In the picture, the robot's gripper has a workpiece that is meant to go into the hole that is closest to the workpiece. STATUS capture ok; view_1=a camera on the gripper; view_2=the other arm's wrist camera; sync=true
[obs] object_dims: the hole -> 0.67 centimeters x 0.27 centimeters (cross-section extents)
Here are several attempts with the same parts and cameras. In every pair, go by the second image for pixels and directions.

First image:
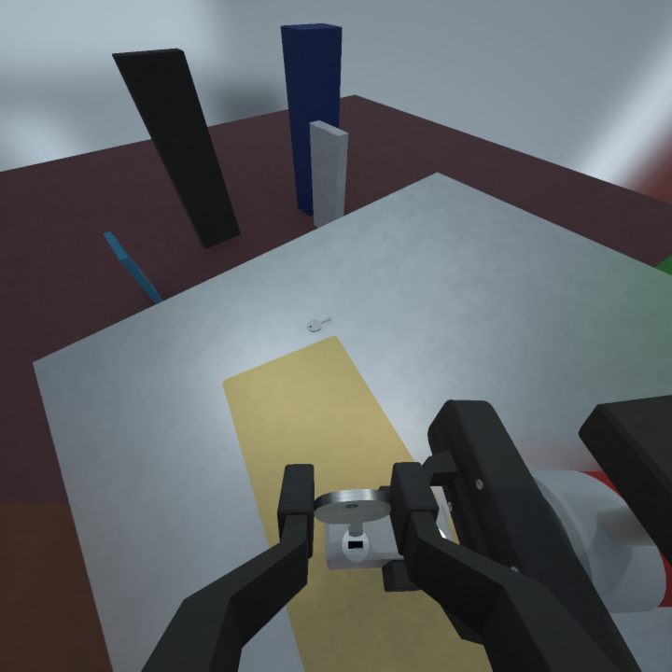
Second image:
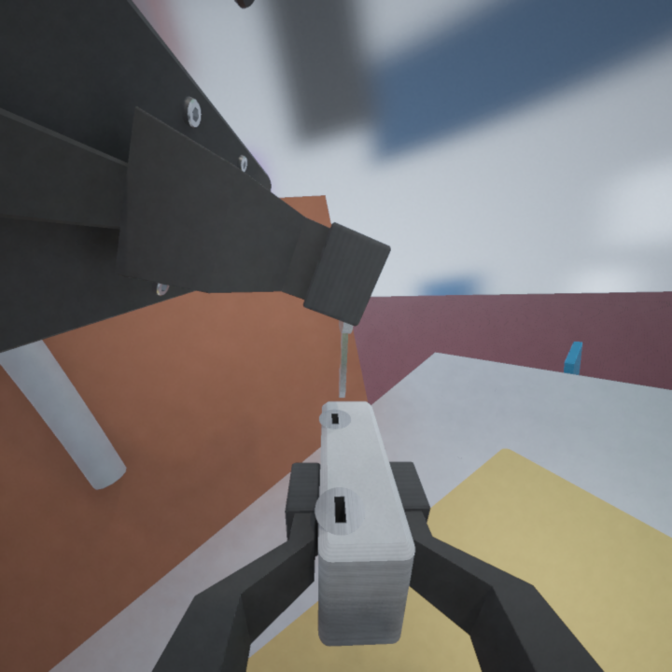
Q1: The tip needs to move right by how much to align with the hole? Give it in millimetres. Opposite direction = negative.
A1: -2.2
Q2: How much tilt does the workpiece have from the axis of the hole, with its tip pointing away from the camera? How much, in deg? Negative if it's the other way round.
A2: -5
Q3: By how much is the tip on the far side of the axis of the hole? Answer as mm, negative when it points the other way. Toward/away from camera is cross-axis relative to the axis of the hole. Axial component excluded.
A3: +0.4
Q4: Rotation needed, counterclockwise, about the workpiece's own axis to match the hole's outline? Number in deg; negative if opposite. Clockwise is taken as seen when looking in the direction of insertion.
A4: -1
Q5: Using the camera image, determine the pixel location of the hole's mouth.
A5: (335, 418)
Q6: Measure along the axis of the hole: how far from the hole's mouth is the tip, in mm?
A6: 9.3 mm

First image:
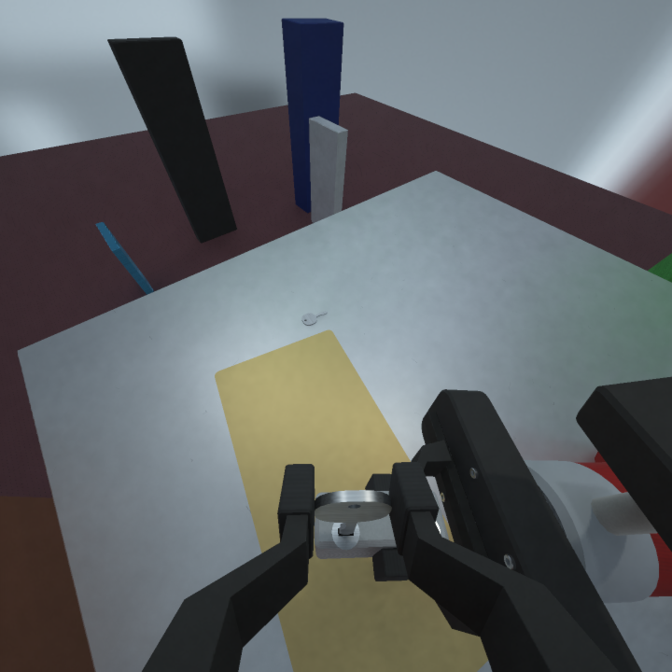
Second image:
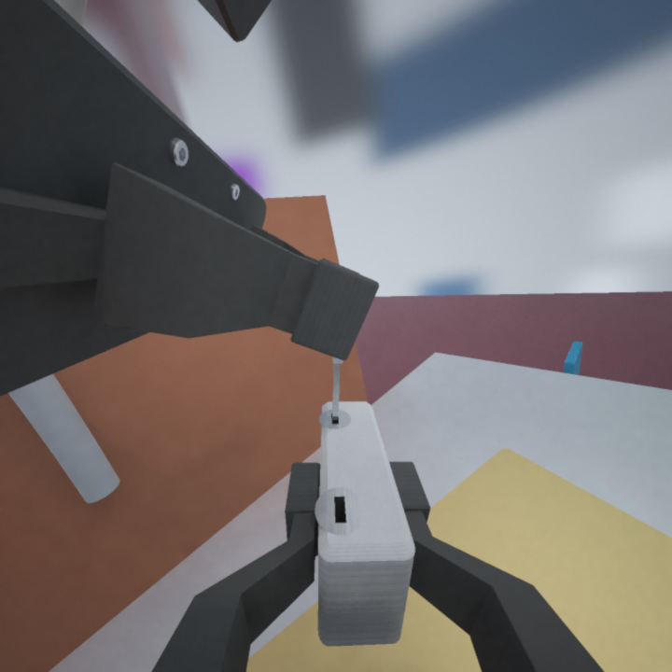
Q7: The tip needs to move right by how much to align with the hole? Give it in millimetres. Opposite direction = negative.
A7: 0.0
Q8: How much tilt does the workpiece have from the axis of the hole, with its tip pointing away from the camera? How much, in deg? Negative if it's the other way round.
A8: 0
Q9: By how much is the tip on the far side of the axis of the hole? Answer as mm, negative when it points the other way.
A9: 0.0
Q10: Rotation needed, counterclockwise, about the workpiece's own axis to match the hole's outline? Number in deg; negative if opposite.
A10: 0
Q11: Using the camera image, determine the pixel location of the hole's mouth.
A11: (335, 418)
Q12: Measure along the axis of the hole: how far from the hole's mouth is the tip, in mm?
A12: 0.2 mm

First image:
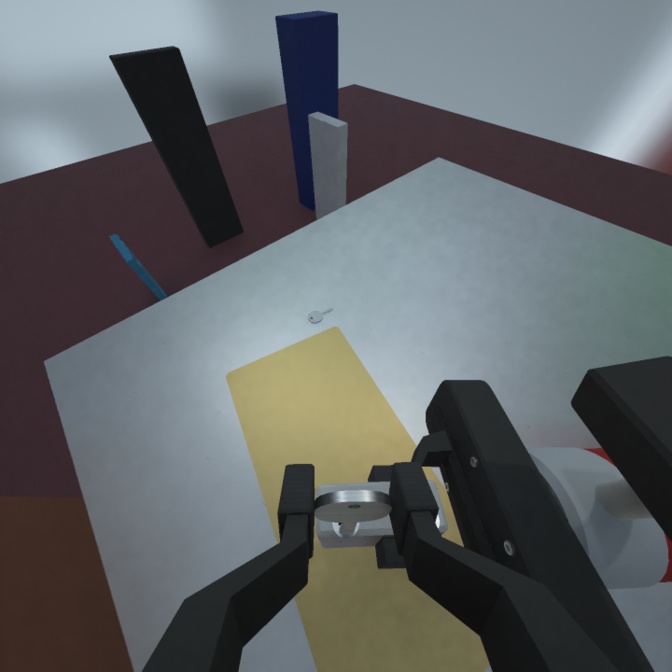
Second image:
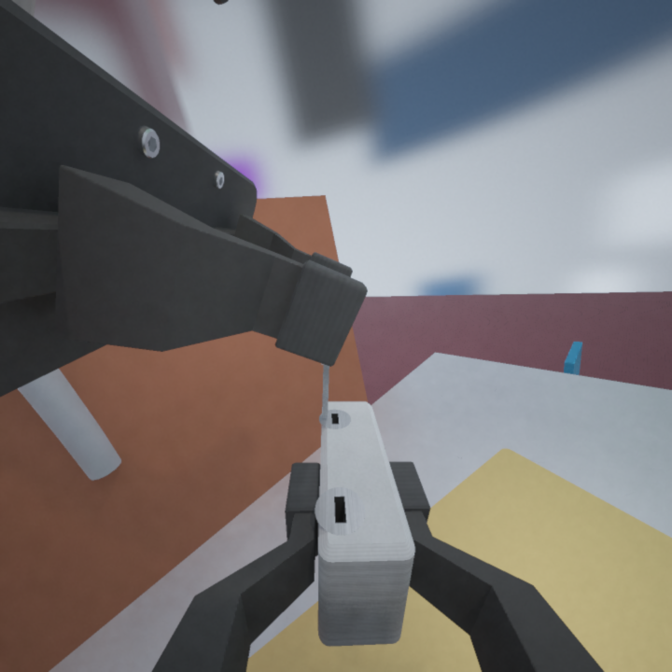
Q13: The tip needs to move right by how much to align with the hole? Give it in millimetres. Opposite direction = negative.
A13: +3.9
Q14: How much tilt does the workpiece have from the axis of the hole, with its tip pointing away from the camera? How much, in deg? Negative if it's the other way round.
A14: +4
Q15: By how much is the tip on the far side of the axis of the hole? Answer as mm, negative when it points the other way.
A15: +0.1
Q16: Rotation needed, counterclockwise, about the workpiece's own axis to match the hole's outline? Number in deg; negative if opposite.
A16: 0
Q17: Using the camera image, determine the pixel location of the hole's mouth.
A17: (335, 418)
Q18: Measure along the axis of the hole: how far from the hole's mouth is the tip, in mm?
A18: 0.9 mm
